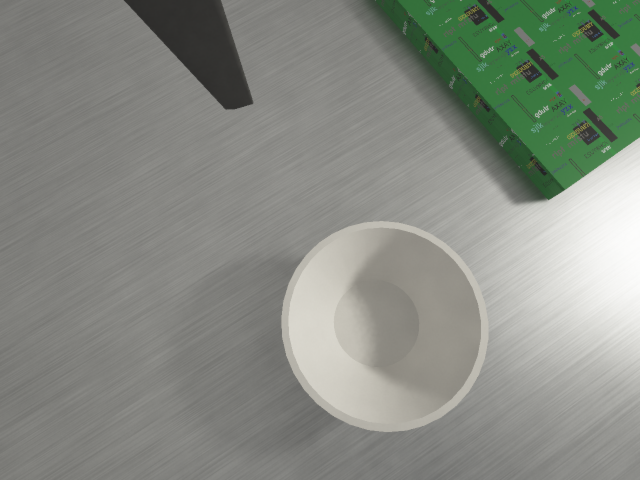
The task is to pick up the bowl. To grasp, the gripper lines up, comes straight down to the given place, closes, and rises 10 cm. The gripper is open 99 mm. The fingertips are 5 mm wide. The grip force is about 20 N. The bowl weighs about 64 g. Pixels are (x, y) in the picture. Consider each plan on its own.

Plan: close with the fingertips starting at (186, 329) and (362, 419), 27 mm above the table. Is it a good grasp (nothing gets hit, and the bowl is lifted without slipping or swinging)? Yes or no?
No

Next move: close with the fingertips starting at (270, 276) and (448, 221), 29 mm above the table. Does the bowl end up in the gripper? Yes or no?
No
